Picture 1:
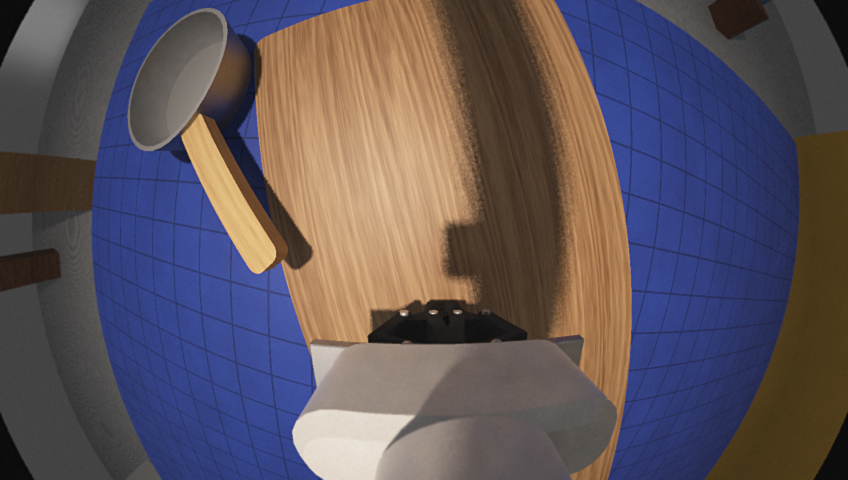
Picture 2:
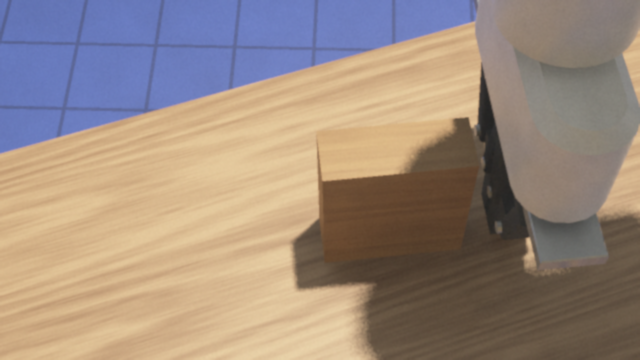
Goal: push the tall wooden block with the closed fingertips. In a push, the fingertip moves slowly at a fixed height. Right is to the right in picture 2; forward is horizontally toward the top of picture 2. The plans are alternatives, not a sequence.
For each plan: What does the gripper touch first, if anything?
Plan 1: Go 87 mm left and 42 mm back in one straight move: The tall wooden block
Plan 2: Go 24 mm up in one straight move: Nothing
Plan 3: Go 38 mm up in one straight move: Nothing
